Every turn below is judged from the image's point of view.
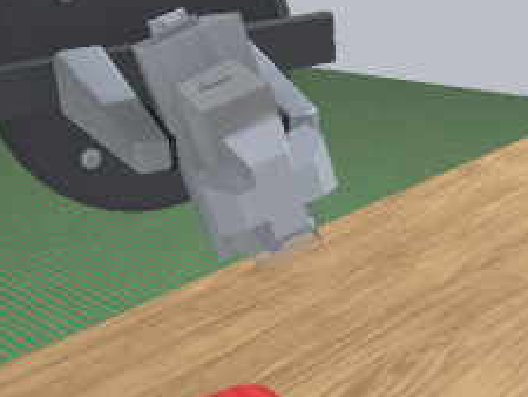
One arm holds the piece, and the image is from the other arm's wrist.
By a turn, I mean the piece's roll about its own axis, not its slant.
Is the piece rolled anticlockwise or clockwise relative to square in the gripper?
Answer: Anticlockwise
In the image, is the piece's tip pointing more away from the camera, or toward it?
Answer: Toward
